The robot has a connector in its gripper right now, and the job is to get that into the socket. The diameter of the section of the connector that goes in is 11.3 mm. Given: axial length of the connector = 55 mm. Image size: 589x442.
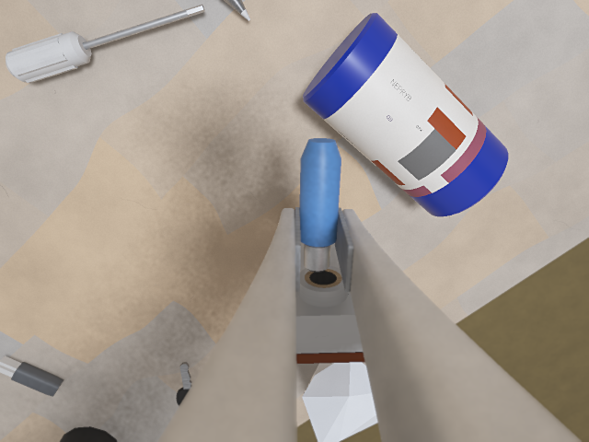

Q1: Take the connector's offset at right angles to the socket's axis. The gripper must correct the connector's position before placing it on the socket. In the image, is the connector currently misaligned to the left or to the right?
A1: To the left
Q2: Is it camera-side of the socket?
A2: No.
